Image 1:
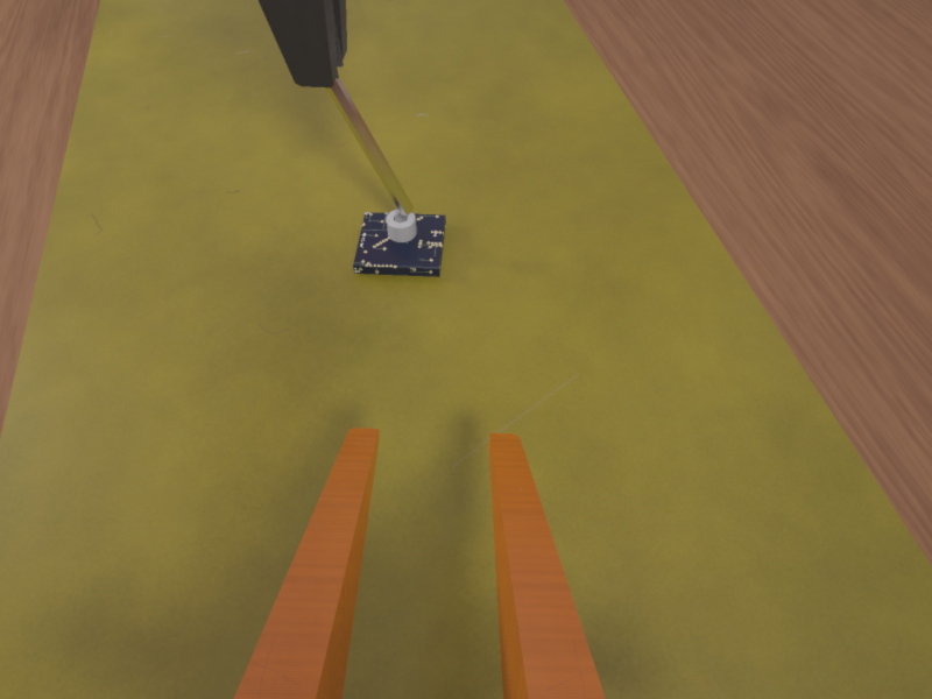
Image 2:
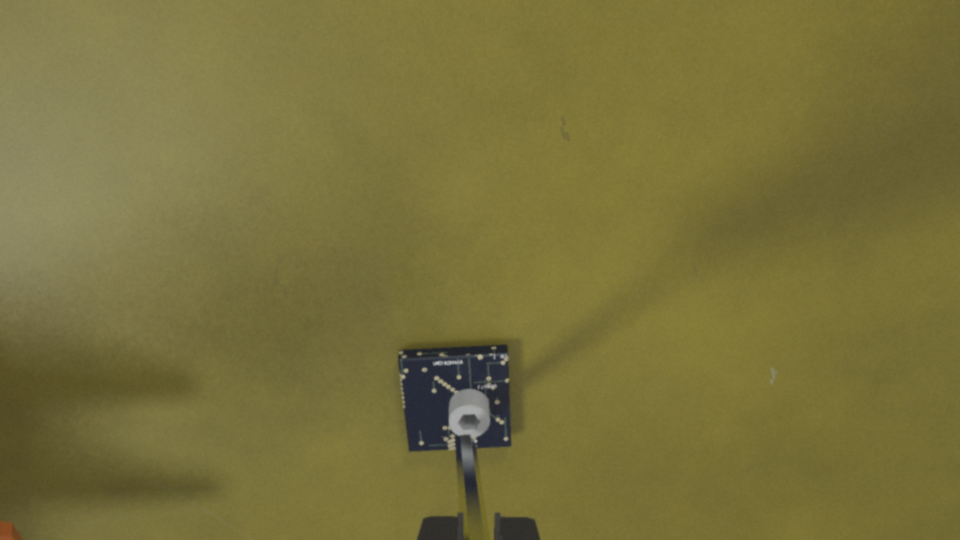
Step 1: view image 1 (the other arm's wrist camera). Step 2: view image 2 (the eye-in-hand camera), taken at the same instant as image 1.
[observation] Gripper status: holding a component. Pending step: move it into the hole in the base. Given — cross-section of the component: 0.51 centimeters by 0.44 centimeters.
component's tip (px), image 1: (408, 211)
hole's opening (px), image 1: (400, 217)
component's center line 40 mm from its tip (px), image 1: (350, 114)
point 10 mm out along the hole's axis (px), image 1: (398, 195)
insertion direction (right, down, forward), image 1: [0.01, 0.61, 0.79]
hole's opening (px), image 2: (469, 422)
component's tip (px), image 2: (465, 442)
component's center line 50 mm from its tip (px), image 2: (474, 529)
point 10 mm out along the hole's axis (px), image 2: (469, 449)
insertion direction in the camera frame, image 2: [-0.02, -0.45, 0.89]
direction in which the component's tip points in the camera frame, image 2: [-0.05, -0.06, 1.00]
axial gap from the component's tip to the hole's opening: 4.0 mm
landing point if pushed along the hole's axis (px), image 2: (465, 432)
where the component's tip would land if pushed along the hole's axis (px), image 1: (408, 220)
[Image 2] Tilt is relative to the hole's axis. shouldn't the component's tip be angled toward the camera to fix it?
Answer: yes
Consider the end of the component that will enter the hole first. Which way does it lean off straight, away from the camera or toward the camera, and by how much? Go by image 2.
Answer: Away from the camera, 23°
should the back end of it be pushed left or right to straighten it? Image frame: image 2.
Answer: left
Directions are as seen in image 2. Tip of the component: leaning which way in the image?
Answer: Left
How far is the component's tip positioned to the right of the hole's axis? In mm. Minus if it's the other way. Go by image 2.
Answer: -1.1
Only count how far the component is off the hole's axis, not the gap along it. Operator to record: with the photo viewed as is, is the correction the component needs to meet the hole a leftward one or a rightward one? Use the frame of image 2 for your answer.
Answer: Rightward
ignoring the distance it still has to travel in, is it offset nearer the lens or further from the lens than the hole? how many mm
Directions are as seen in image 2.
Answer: further from the lens, 3.2 mm
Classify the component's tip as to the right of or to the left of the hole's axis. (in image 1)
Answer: right
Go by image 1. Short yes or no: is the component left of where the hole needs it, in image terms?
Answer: No
